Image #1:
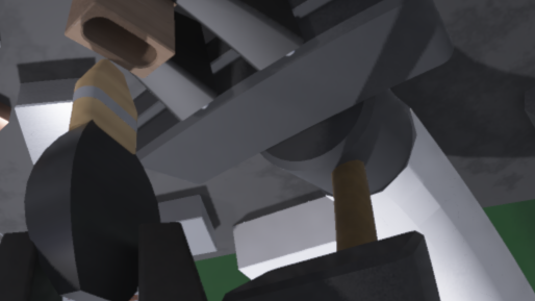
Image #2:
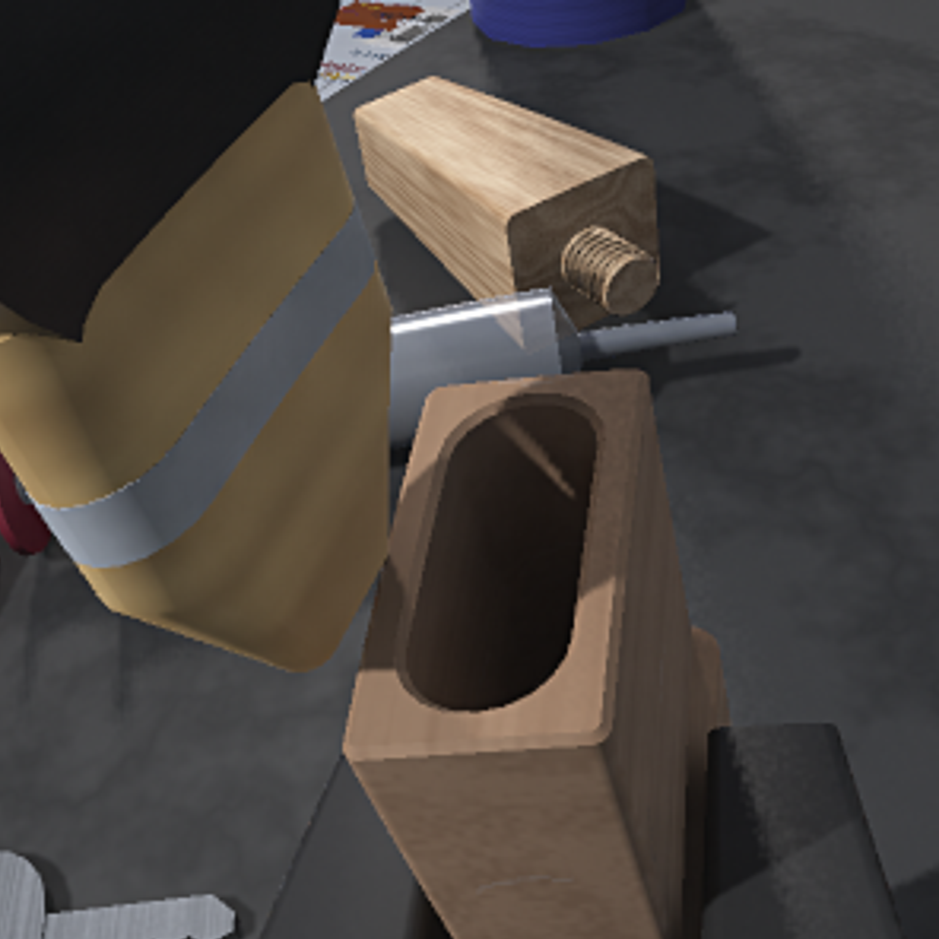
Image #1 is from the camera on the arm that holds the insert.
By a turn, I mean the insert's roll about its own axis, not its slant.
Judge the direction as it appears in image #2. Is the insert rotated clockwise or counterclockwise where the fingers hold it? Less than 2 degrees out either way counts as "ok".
counterclockwise
